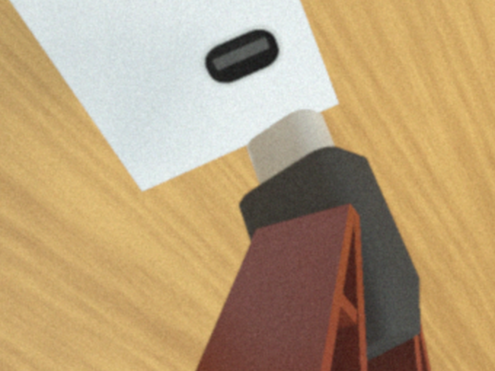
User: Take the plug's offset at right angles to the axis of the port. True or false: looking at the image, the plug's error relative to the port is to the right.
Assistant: True
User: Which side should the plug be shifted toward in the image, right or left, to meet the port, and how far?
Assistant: Left, 1.5 mm
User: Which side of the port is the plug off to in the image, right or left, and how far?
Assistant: Right, 1.5 mm
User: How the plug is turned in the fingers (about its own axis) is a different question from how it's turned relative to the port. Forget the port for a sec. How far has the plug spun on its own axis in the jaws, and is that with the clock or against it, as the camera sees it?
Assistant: 13 degrees against the clock
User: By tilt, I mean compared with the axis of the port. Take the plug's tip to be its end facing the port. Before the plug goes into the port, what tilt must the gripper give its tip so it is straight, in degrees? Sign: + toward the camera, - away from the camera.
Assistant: -22°
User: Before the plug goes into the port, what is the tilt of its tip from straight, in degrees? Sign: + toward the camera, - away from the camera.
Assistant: +22°
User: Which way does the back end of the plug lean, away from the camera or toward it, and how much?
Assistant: Away from the camera, 22 degrees.
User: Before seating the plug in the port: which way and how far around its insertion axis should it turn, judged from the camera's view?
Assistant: clockwise 24°
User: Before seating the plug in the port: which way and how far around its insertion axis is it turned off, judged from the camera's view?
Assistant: counterclockwise 24°
